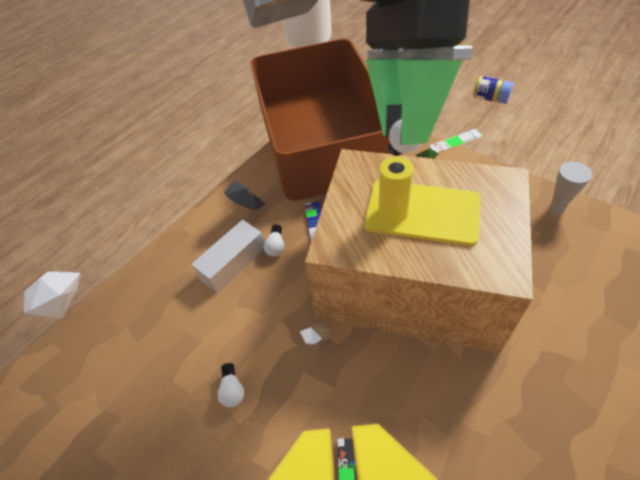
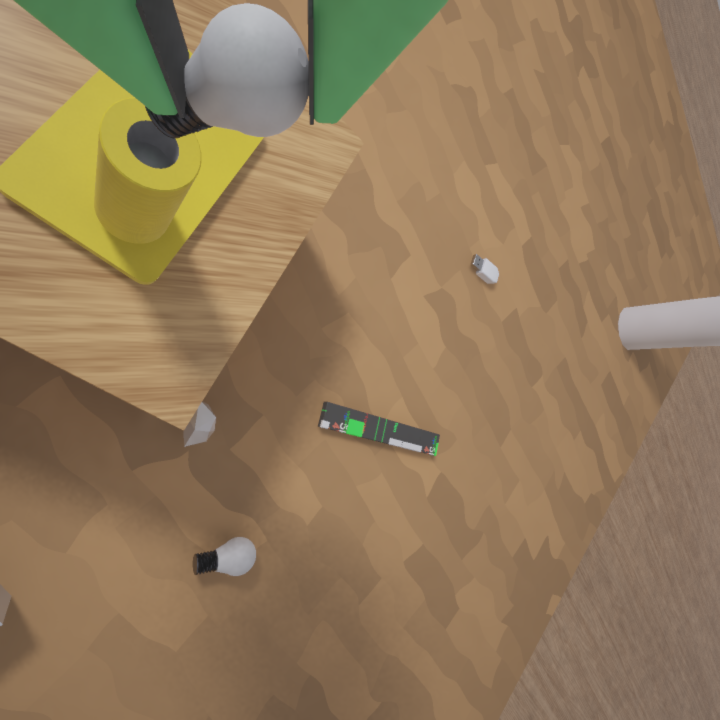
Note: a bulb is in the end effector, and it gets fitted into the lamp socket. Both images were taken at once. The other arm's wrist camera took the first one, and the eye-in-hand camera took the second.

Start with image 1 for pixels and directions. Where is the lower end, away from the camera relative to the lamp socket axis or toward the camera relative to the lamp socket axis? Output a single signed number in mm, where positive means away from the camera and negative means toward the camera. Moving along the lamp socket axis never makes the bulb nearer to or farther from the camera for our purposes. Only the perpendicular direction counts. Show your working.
Image 1: lower end at (396, 148), lamp socket at (396, 167)
Image 2: lower end at (164, 110), lamp socket at (153, 144)
Let g be the gap along the axis, d the offset away from image 1's camera, and s the offset to the right in image 1
s ≈ -1.3 mm
In image 1 it looks 13.4 mm out along the axis: 0.72 g + 0.69 d = 13.4
In image 2 it looks 0.0 mm across the axis (right is positive): -0.98 d + 0.22 s = 0.0
Solving: g = 18.9 mm, d = -0.3 mm
Final answer: -0.3
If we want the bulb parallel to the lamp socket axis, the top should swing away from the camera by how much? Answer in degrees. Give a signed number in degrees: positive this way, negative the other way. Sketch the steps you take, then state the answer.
Lower end at (396, 148)
10 mm back along its center line: (399, 143)
If it were straight, that would be at (396, 137)
The difference has a component of 4.6 px toward the camera
At about 0.97 px/mm, that's 4.6 / 0.97 = 4.7 mm
Its top leans asin(4.7 / 10) = 28° that way, so its lower end points away from the camera
Final answer: 28
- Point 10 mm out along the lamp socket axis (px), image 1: (397, 157)
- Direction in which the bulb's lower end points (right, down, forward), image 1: [-0.09, 0.12, 0.99]
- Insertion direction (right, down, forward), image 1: [0.08, 0.60, 0.79]
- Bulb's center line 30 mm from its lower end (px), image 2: (274, 68)
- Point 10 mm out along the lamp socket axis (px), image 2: (159, 125)
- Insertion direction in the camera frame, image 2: [-0.55, 0.04, 0.83]
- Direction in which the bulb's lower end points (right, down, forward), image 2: [-0.91, 0.03, 0.41]
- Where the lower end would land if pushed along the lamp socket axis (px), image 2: (152, 149)
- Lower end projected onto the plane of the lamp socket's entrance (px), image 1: (394, 167)
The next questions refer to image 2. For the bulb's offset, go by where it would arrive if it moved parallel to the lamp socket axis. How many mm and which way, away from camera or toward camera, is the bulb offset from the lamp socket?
1.4 mm toward the camera.
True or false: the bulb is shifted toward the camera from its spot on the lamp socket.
True
